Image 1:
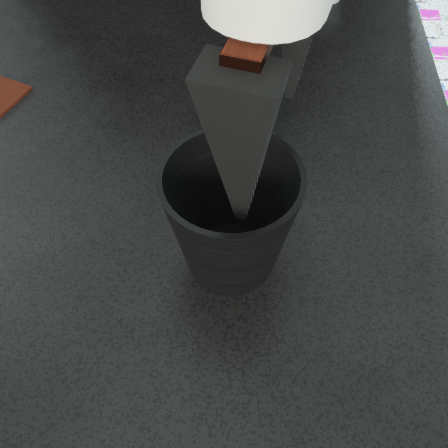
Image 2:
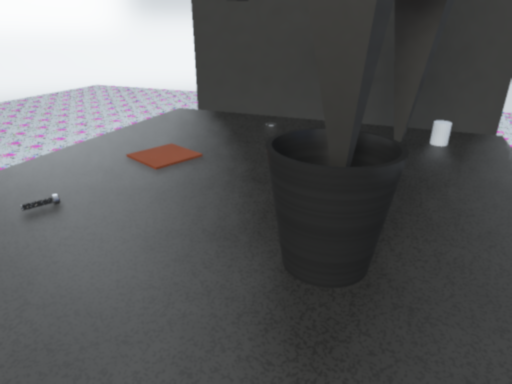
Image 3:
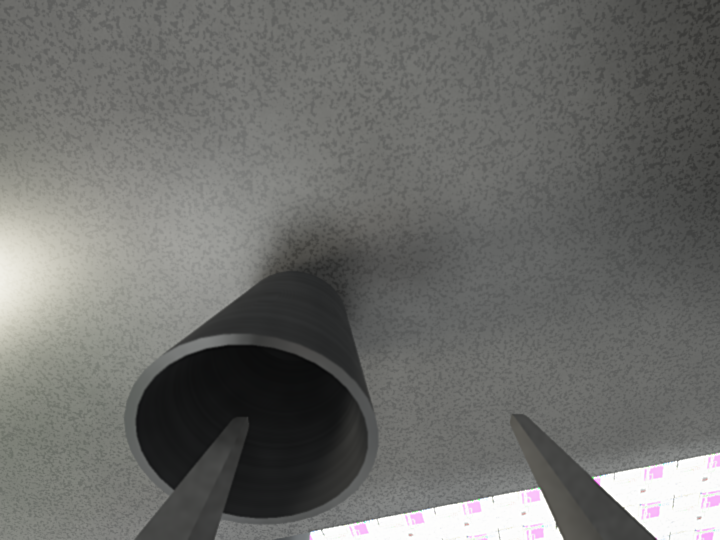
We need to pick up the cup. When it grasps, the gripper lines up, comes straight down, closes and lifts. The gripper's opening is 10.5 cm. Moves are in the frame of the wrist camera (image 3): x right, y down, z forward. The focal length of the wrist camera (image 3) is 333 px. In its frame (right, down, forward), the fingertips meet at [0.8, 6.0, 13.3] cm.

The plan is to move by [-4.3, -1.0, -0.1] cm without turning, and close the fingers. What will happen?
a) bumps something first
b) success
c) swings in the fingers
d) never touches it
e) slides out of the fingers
b

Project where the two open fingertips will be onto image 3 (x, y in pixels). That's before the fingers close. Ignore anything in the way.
[137, 396] and [404, 393]

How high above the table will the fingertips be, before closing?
6.1 cm
